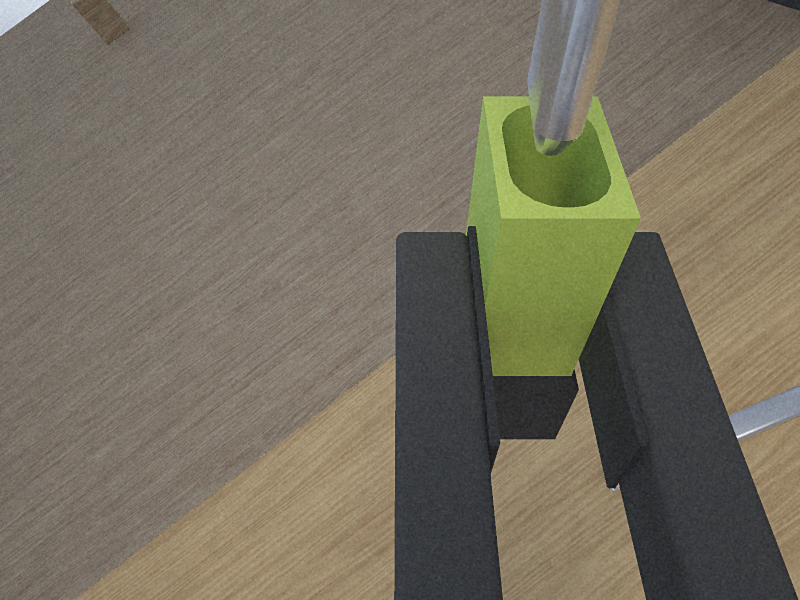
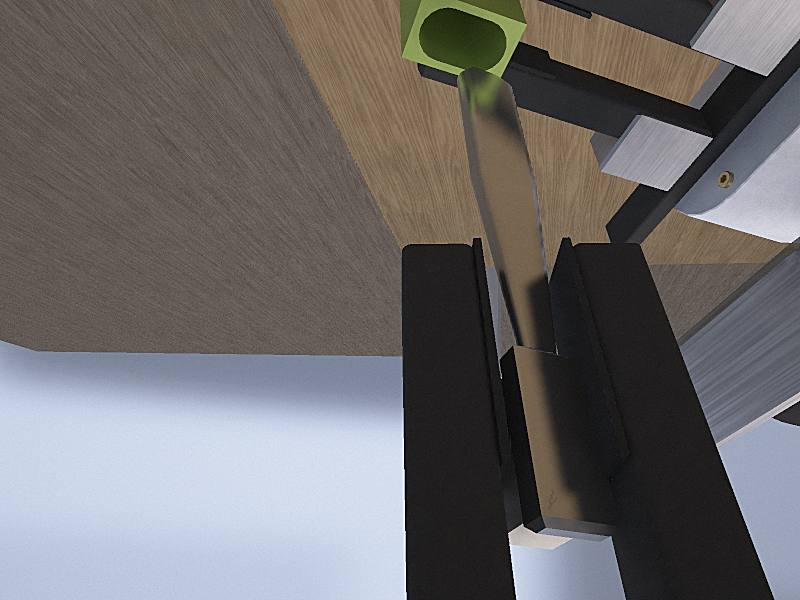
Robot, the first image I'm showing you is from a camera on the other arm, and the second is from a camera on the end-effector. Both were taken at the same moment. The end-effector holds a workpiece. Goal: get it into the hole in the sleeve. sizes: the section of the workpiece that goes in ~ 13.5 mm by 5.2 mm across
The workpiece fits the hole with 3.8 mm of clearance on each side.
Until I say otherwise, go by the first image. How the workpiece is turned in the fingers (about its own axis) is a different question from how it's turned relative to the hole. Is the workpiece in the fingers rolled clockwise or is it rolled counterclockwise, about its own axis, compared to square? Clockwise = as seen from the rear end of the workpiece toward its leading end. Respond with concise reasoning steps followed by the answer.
Across its leading end, its midline runs from (533, 132) to (560, 133)
Square in the fingers, that would run from (534, 135) to (559, 130)
So it's rolled about 21° clockwise
Final answer: clockwise
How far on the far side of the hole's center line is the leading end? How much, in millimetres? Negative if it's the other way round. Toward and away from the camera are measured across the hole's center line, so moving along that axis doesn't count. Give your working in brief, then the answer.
The first image: leading end at (546, 133), hole at (554, 151)
The second image: leading end at (483, 76), hole at (463, 41)
Let g be the gap along the axis, d the offset away from the first image's camera, and s the offset to the right in the first image
s ≈ -1.4 mm
In the first image it looks 1.8 mm out along the axis: 0.8 g + 0.6 d + 0.01 s = 1.8
In the second image it looks 8.5 mm out along the axis: 0.46 g - 0.68 d - 0.58 s = 8.5
Solving: g = 7.1 mm, d = -6.5 mm
Final answer: -6.5
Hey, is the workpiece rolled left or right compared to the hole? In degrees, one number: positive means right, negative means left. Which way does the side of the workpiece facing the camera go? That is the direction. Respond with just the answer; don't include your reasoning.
-3
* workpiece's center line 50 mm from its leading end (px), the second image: (512, 224)
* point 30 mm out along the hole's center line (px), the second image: (475, 113)
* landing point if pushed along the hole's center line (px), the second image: (480, 61)
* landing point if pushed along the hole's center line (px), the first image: (535, 181)
